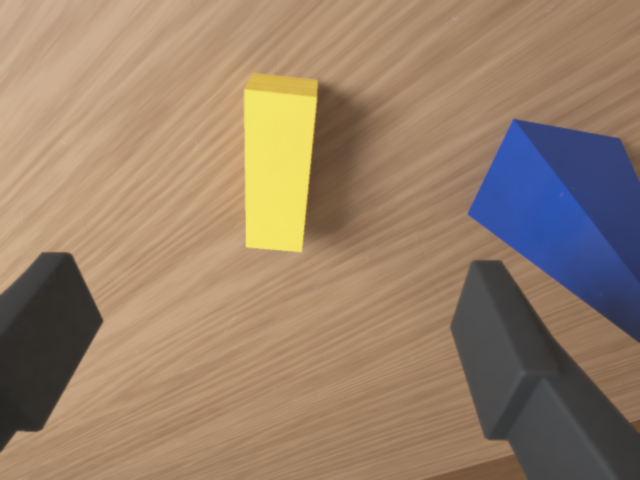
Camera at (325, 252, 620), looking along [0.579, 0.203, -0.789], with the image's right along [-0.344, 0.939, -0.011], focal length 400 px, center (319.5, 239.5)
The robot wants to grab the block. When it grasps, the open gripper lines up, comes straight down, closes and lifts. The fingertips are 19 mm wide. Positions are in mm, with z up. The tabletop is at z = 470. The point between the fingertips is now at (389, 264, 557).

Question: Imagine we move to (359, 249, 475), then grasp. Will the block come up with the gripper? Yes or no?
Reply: No
